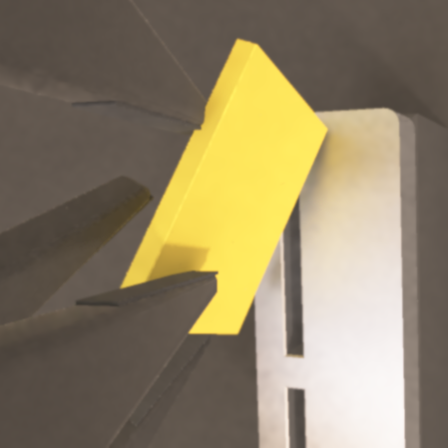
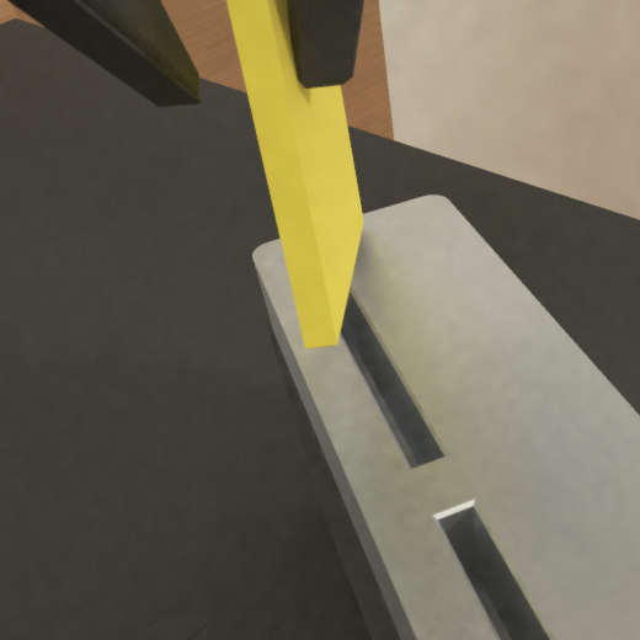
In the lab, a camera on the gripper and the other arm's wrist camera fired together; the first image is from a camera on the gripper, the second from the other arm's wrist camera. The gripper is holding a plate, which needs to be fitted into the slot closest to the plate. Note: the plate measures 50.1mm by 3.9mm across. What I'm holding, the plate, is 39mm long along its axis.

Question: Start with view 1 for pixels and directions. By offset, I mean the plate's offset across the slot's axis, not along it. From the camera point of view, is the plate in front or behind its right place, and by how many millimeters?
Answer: In front, 1.8 mm

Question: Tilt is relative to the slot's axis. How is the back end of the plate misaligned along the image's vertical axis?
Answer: Tilted up

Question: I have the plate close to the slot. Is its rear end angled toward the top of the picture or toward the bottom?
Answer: Top

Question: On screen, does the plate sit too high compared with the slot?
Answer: Yes

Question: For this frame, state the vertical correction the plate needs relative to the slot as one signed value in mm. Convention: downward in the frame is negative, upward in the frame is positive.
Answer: -6.6 mm

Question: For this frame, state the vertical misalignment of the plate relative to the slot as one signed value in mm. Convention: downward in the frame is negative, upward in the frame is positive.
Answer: +6.6 mm

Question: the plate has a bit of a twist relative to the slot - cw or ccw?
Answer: cw

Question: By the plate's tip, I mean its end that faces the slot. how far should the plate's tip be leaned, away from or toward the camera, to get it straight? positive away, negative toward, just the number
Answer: -7°

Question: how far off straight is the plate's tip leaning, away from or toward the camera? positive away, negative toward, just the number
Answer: +7°

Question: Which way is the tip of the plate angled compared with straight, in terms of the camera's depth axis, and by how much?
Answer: Away from the camera, 7°

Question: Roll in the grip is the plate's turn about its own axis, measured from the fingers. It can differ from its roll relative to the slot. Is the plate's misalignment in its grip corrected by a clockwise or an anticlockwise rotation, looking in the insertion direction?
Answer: Anticlockwise
